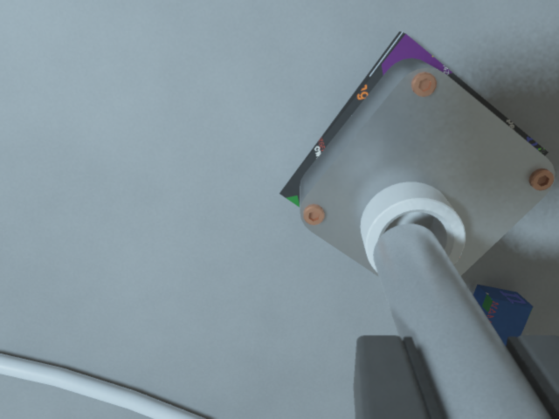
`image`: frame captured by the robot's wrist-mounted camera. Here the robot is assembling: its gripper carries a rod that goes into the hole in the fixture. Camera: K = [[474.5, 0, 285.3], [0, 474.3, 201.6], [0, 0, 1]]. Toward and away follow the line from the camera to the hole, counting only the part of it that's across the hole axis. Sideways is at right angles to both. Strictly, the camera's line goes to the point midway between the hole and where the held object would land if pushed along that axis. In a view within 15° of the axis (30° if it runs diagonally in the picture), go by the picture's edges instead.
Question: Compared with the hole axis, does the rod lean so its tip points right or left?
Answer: Left
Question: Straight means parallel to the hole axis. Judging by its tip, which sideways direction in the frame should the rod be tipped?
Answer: Right
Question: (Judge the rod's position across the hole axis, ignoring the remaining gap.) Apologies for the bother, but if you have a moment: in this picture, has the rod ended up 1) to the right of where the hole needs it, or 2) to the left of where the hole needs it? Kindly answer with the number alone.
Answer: 2
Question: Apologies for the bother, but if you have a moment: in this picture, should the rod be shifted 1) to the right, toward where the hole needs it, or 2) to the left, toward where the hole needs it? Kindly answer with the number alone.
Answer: 1
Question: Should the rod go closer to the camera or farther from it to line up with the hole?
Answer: Farther
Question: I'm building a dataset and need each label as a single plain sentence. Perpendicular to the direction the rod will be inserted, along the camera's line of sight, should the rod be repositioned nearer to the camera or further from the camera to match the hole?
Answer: It should be repositioned further from the camera.
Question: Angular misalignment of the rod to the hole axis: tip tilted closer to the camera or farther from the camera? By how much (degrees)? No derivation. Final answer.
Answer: Farther, 1°
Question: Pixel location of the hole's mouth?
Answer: [415, 243]
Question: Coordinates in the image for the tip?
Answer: [404, 250]
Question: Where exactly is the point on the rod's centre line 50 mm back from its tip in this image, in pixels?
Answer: [469, 385]
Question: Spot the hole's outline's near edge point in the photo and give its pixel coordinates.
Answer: [404, 217]
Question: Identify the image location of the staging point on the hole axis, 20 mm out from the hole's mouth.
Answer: [433, 283]
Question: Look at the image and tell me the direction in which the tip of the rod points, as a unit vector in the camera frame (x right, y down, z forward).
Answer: [0.00, -0.39, 0.92]
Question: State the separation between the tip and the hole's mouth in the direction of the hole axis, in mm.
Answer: 5.6 mm
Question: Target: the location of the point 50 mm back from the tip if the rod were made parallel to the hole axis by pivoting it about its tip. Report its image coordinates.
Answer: [462, 390]
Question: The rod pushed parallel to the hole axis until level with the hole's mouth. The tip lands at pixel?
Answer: [400, 240]
